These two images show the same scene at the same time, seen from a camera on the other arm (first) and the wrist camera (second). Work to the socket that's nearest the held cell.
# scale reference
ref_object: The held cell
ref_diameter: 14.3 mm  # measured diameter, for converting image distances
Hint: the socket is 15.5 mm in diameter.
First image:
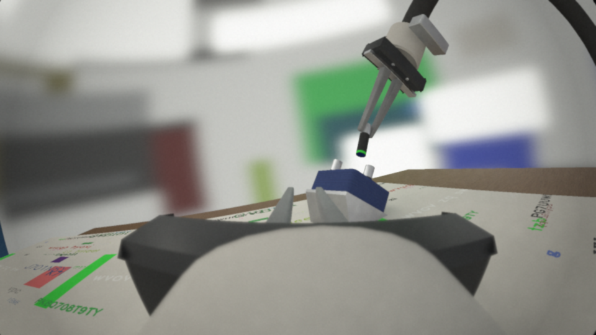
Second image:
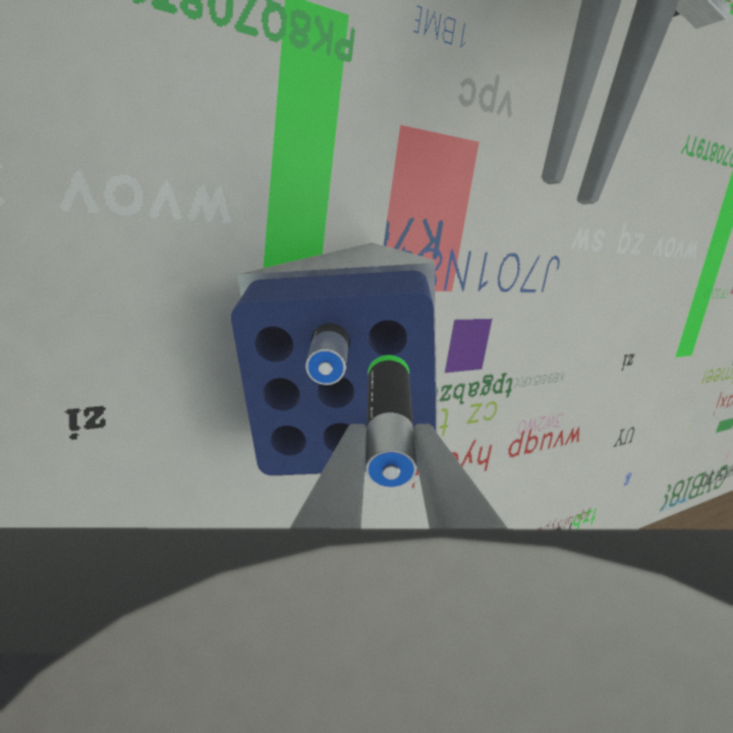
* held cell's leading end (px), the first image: (360, 155)
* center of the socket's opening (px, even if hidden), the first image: (354, 175)
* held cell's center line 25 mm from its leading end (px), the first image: (363, 139)
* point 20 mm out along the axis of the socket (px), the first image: (359, 161)
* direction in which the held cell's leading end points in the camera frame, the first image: [-0.31, 0.88, -0.36]
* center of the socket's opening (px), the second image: (387, 338)
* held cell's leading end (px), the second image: (388, 372)
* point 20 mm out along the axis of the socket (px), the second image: (388, 359)
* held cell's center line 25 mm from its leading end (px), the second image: (389, 415)
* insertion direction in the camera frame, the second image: [0.02, -0.44, 0.90]
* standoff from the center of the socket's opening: 29.4 mm
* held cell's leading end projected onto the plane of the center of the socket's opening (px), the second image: (387, 339)
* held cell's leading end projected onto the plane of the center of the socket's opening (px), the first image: (354, 175)
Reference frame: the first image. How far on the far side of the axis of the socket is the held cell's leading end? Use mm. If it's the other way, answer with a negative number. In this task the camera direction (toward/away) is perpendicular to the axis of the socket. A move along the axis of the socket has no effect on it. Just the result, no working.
0.4
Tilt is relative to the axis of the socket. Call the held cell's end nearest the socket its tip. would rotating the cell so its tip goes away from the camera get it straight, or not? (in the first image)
yes
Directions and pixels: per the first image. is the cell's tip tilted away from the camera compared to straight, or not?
no
